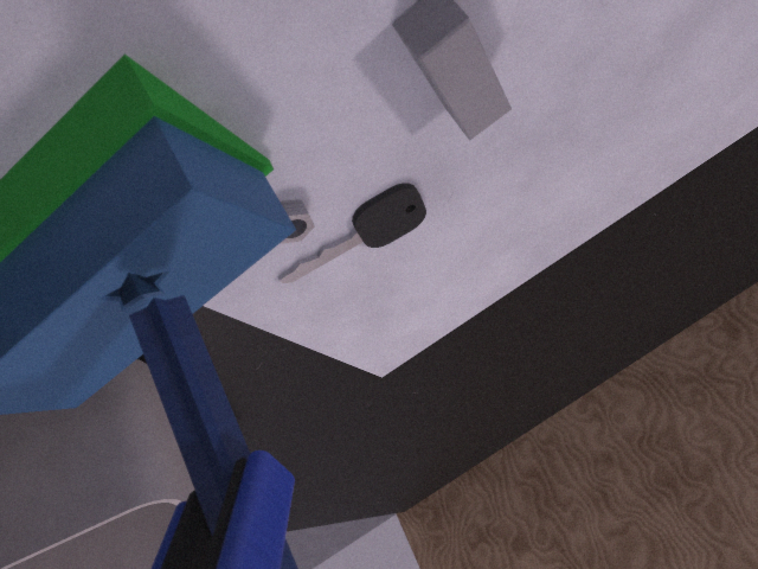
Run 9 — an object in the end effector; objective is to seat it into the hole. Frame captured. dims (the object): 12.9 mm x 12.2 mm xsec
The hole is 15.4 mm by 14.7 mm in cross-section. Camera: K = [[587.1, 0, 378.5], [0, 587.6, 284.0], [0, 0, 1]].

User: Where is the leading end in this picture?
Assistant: (158, 308)

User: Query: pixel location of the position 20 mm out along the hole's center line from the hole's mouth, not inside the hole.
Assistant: (169, 359)

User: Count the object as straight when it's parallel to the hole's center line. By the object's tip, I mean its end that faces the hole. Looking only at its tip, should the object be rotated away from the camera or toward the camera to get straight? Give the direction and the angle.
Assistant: Away from the camera, 2°

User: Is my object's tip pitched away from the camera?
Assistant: No.

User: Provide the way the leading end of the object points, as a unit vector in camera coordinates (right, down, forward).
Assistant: [-0.45, -0.84, 0.29]

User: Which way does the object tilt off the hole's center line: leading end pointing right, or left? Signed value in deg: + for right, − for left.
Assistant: 3

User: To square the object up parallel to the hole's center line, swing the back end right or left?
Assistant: right

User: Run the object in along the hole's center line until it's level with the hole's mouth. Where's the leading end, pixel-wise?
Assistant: (143, 276)

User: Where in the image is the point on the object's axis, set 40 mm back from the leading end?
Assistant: (221, 468)

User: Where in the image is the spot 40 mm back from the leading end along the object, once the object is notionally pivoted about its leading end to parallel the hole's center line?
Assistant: (230, 462)

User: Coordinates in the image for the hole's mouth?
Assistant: (137, 289)

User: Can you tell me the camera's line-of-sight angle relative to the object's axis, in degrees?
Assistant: 66°

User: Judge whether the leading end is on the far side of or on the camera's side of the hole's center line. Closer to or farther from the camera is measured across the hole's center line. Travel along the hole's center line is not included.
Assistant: camera's side

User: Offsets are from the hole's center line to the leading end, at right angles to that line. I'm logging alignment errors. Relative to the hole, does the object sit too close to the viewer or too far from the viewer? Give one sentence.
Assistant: It sits too close to the viewer.

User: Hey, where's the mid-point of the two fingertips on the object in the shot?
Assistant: (235, 490)
